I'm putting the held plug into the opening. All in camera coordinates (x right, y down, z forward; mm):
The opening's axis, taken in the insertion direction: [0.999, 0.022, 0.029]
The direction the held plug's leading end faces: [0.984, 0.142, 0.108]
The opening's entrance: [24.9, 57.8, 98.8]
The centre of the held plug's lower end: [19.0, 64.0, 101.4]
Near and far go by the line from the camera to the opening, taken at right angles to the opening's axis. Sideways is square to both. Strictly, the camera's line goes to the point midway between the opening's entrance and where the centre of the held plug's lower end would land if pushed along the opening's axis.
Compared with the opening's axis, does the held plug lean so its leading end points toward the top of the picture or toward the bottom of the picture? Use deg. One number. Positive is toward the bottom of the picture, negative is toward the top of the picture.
4
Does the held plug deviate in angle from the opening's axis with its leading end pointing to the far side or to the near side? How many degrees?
7° to the far side
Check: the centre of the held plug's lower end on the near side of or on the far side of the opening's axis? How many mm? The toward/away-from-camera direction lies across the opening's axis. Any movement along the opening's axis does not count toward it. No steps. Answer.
5.6 mm to the far side
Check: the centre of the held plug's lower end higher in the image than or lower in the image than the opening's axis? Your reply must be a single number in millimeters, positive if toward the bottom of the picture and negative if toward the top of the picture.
4.1
